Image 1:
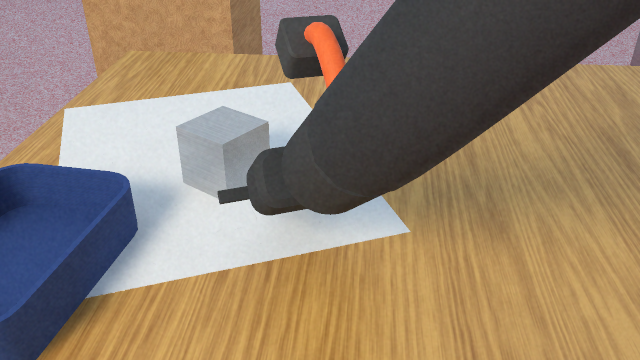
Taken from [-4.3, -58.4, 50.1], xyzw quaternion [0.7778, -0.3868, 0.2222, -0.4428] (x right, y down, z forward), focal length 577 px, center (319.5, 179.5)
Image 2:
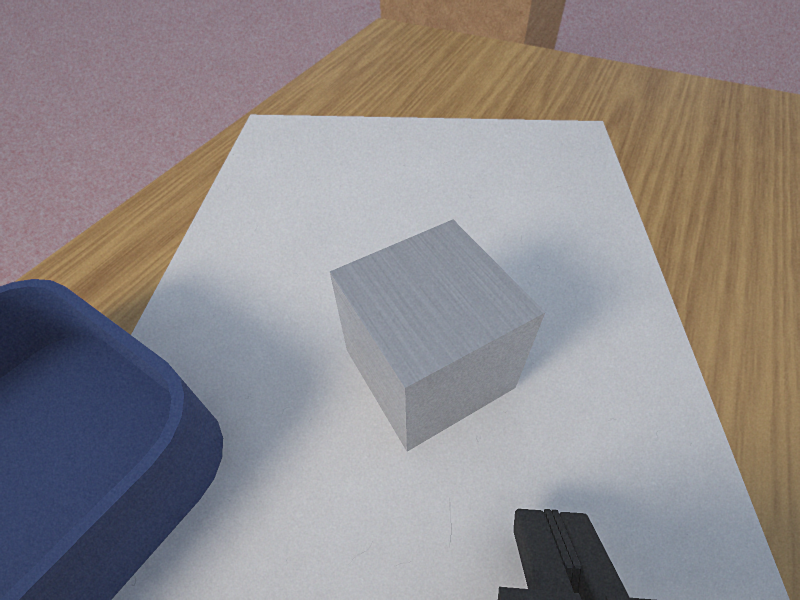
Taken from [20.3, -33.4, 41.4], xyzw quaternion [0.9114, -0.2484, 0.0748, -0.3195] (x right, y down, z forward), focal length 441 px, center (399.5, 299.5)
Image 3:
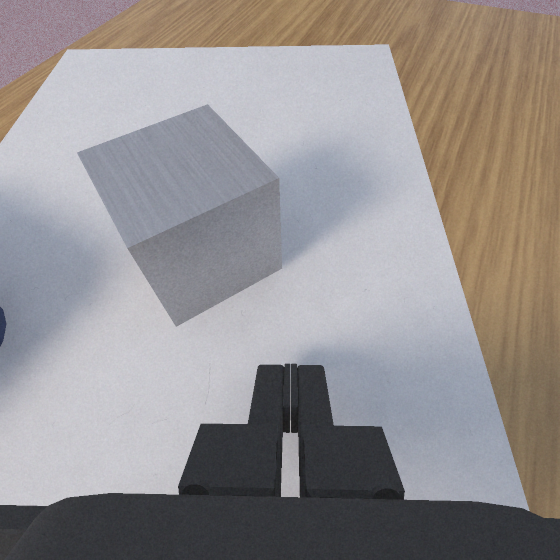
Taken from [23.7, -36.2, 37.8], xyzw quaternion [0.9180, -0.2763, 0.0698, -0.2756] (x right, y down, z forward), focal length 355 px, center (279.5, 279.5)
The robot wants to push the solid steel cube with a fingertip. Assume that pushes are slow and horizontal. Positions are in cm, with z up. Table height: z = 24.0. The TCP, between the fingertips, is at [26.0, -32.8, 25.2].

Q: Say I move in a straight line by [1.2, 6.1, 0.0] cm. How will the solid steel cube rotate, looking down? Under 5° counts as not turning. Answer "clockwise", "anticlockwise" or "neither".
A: anticlockwise

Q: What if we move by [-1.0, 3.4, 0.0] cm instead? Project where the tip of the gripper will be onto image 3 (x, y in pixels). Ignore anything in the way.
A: [222, 317]

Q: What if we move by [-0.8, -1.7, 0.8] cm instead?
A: [300, 424]

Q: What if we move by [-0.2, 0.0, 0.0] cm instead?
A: [286, 377]
